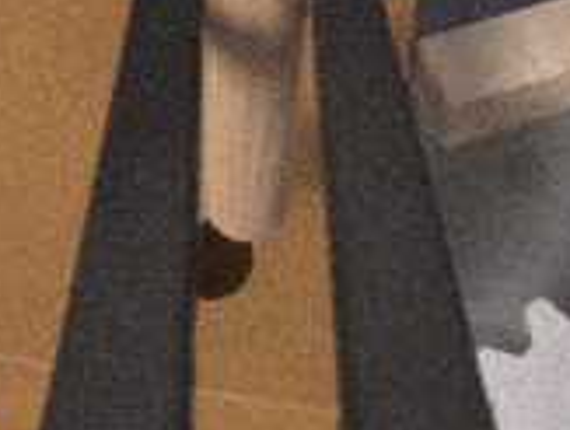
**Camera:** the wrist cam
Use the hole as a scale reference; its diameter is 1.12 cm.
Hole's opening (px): (211, 254)
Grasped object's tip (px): (247, 200)
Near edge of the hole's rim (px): (213, 296)
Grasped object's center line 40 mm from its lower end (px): (254, 28)
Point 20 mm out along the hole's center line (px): (205, 181)
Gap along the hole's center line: 9.6 mm
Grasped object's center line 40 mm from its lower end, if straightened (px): (240, 24)
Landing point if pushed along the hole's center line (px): (249, 234)
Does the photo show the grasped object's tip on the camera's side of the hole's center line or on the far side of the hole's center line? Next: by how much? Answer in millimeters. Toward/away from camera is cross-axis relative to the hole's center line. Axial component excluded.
Far side, 2.3 mm
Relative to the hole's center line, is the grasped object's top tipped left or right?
Right
